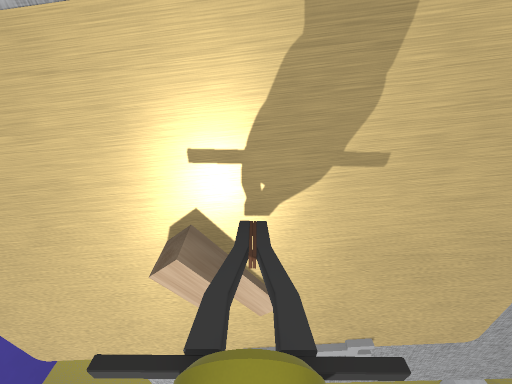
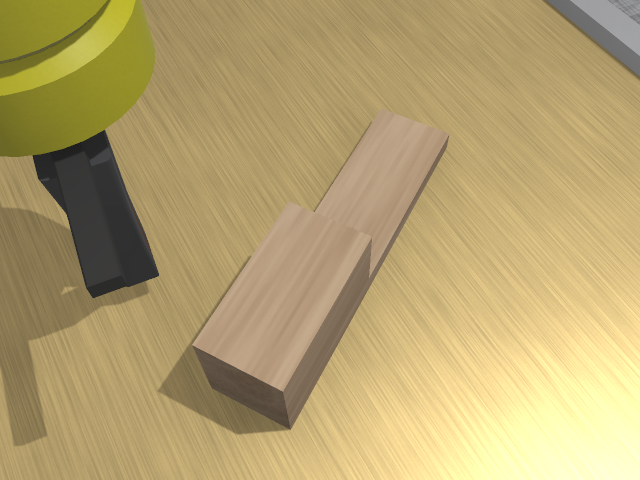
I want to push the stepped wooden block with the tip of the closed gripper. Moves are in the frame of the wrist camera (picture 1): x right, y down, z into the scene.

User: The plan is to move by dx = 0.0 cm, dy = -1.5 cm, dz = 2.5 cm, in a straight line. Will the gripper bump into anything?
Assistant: Yes.

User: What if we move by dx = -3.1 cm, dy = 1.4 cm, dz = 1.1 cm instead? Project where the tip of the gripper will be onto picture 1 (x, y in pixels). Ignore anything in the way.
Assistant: [217, 240]

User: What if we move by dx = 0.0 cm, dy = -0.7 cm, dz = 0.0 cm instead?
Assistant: [253, 217]

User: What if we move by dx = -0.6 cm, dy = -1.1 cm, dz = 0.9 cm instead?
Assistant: [246, 211]
